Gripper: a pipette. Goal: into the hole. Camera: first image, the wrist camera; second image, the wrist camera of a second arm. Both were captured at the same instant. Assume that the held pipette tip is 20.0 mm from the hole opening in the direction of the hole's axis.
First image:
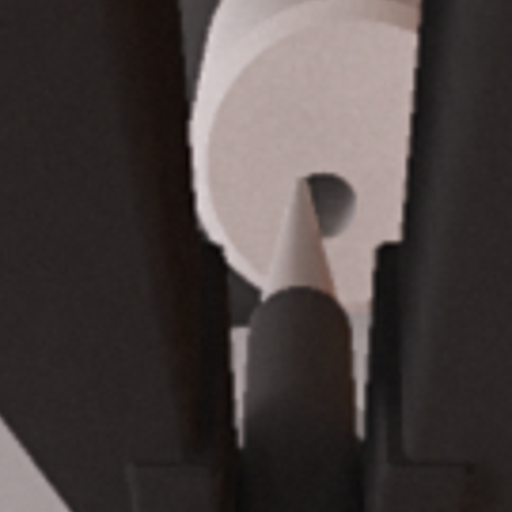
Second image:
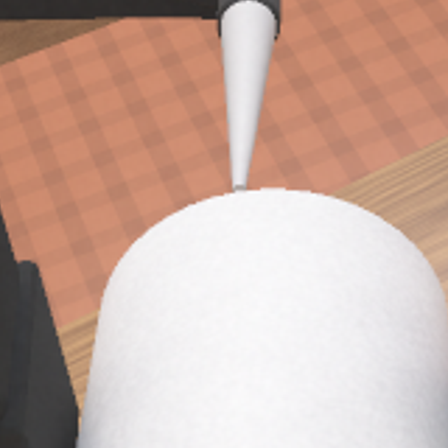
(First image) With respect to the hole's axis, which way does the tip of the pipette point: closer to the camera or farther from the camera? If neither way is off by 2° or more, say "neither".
neither
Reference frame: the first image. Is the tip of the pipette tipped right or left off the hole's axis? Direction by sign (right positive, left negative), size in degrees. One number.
0
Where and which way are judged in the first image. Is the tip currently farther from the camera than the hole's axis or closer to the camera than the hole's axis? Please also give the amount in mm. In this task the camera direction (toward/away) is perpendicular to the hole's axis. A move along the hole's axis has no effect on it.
Closer, 9.3 mm
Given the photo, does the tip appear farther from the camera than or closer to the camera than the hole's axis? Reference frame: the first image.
Closer
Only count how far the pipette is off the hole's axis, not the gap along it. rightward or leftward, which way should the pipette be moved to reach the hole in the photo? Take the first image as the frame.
rightward
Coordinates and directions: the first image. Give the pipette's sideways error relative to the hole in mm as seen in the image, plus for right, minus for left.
-2.7 mm
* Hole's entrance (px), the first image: [322, 206]
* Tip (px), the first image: [300, 184]
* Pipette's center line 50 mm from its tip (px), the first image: [300, 358]
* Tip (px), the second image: [239, 189]
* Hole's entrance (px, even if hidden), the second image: [313, 302]
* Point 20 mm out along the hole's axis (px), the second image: [312, 205]
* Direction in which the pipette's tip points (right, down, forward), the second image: [-0.04, 0.74, -0.67]
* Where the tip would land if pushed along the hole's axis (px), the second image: [233, 286]
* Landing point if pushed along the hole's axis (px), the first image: [300, 135]
